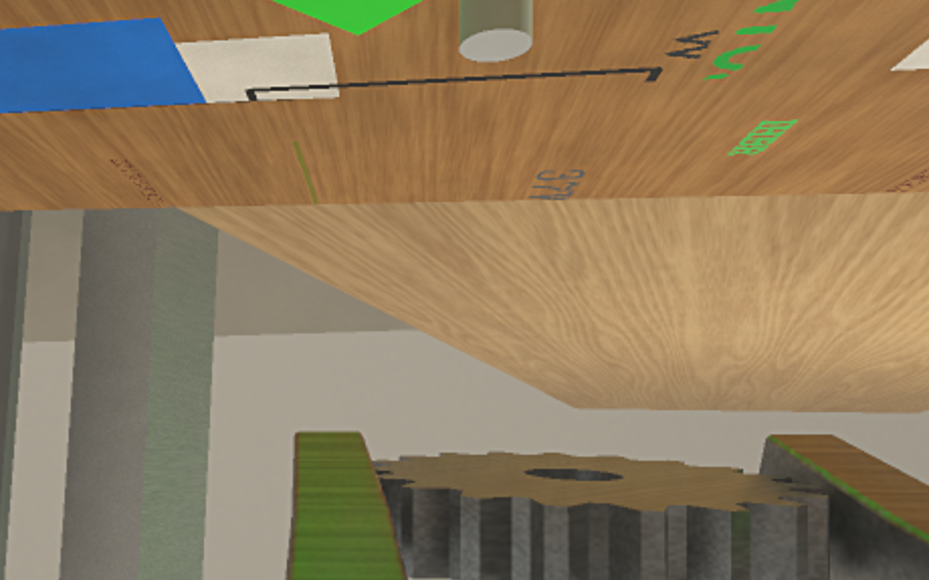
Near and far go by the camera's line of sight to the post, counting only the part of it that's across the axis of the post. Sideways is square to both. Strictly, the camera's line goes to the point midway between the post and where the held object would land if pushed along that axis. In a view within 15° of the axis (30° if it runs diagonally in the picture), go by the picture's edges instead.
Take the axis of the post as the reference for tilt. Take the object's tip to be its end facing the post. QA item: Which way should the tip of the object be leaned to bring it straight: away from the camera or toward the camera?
The tip should be leaned 6.7° away from the camera.

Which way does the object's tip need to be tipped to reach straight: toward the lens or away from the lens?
Away from the lens, by 6.7°.

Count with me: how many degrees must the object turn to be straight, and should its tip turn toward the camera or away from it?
6.7 degrees, away from the camera.

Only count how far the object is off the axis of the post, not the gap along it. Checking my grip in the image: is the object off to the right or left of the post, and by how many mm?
Right, 10 mm
